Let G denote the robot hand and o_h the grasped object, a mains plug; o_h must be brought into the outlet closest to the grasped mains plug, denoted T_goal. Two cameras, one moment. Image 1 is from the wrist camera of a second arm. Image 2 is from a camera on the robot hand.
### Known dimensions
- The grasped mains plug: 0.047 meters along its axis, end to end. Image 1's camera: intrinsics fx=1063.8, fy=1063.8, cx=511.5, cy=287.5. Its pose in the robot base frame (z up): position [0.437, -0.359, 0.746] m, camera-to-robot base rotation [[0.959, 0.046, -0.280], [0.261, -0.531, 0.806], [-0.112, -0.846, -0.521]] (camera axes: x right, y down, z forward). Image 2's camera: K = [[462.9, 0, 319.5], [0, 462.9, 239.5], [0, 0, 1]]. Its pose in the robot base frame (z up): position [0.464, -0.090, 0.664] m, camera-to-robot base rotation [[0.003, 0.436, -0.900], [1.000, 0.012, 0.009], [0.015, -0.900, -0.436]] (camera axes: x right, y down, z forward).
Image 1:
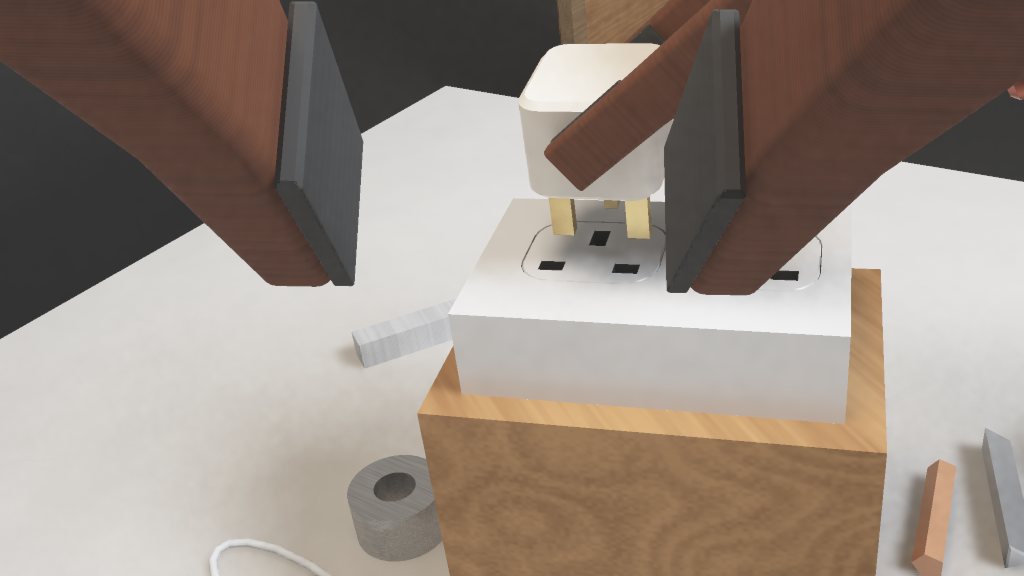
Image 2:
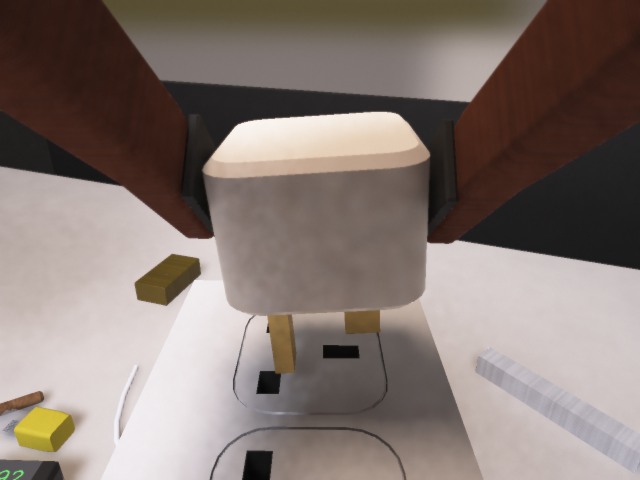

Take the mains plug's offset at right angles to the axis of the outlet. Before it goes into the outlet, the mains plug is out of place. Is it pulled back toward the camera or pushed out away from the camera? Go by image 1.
Pushed out

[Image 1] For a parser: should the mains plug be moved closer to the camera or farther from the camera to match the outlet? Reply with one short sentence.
It should be moved closer to the camera.

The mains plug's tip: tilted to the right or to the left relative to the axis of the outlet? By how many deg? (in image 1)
0.9 degrees right

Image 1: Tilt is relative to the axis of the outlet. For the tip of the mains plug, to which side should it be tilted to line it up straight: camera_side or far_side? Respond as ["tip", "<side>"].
["tip", "camera_side"]

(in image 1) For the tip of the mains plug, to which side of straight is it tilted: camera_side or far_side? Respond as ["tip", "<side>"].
["tip", "far_side"]

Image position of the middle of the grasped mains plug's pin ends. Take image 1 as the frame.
(608, 216)

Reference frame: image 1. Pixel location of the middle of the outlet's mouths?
(594, 250)

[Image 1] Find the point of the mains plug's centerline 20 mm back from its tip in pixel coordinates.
(603, 157)

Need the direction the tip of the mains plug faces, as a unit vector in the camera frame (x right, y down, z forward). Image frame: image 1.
[0.13, 0.80, 0.59]

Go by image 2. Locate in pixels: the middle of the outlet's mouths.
(311, 351)

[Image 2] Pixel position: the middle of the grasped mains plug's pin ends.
(330, 330)

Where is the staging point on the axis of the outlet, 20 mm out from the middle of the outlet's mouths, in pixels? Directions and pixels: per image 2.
(311, 283)

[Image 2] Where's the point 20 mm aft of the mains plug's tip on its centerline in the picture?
(324, 255)

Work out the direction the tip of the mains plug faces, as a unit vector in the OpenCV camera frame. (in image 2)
[0.07, 0.90, 0.44]

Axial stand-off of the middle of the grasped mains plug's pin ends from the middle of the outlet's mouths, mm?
9.4 mm

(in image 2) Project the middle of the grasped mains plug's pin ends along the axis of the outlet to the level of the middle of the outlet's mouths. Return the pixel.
(329, 362)

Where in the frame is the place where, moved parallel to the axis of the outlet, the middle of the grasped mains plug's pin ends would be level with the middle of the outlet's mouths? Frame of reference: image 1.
(610, 243)

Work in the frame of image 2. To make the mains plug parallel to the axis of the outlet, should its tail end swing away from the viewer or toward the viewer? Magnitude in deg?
0.3 degrees away

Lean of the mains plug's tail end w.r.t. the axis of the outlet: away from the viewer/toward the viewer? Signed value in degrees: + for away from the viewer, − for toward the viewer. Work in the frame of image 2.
-0.3
